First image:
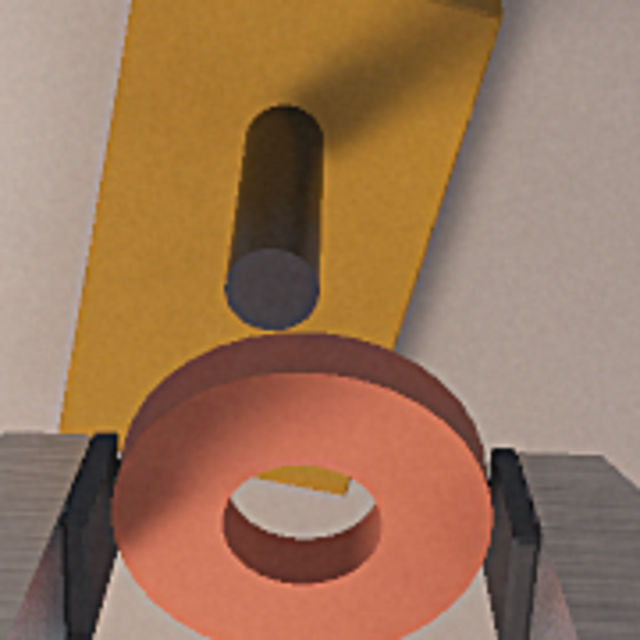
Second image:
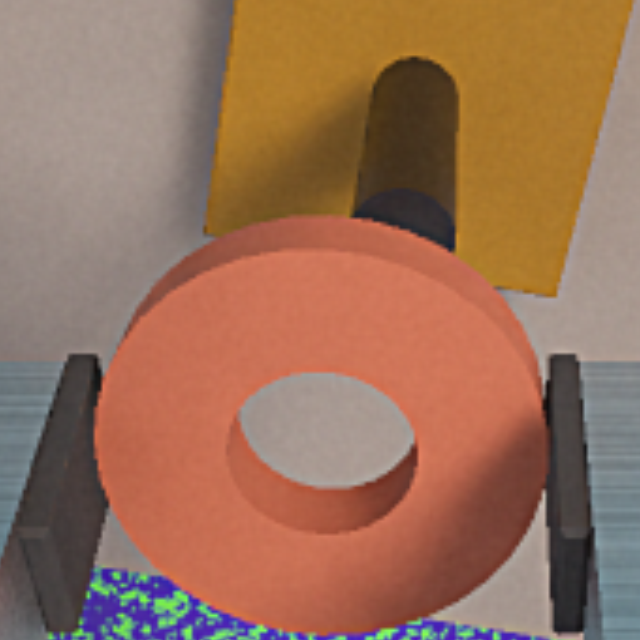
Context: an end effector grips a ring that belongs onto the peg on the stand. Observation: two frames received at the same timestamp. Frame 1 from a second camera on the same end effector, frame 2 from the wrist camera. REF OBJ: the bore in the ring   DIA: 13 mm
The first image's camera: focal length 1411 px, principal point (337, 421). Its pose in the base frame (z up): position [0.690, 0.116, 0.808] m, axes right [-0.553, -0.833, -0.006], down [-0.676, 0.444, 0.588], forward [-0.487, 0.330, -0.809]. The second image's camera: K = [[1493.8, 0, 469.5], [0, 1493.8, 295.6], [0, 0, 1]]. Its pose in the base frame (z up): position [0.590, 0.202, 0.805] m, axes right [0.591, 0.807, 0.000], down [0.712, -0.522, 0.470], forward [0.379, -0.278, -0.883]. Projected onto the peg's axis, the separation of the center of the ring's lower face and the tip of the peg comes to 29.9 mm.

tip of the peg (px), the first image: (272, 290)
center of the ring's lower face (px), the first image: (303, 481)
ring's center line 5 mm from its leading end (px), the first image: (302, 520)
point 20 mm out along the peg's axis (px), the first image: (262, 405)
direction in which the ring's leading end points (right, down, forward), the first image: [0.01, -0.61, 0.79]
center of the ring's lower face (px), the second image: (329, 412)
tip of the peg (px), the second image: (402, 237)
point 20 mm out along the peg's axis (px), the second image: (392, 350)
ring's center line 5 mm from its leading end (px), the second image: (323, 449)
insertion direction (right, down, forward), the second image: [0.00, -0.47, 0.88]
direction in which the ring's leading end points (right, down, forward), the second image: [0.00, -0.45, 0.90]
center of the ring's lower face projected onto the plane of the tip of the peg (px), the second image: (357, 231)
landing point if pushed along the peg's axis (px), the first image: (311, 298)

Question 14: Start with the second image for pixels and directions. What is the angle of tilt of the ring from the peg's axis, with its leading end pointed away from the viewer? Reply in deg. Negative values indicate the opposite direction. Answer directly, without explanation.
+1.6

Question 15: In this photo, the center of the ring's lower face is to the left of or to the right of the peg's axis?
left

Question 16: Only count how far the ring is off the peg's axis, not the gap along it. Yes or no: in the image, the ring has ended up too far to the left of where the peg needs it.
Yes
